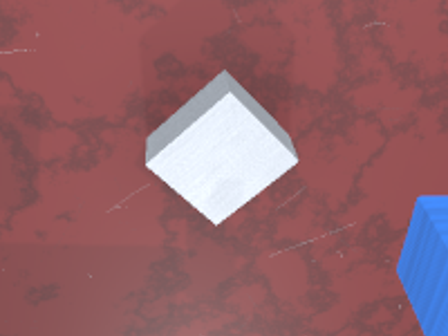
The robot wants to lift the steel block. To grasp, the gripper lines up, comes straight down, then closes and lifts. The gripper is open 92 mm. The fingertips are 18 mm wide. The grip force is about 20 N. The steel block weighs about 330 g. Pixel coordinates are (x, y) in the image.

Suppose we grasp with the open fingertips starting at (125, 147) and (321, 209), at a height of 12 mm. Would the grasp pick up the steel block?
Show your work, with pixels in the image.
Way in: clear.
The fingers overlap it by 11 mm from their tips.
Width at the pads: 46 mm
Once gripped, the pads press on it about 10° from head-on.
Weight: about 330 g
Center of mass: (220, 149), 13 mm horizontally from the middle of where it's gripped
The pads can hold that.
Answer: Yes.
